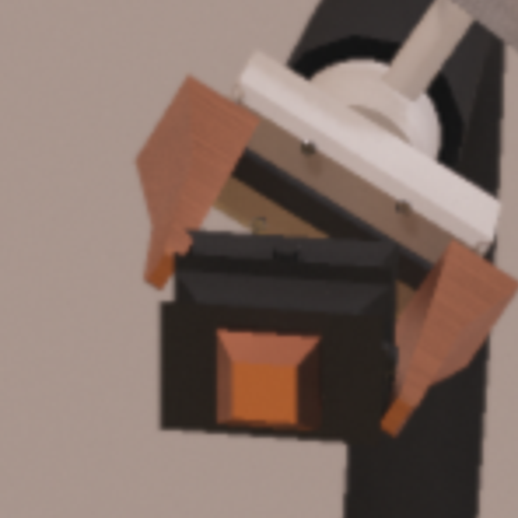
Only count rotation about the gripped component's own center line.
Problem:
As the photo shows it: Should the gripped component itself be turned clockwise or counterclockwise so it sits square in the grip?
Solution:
Clockwise
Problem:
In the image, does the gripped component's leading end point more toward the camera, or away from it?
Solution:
Toward
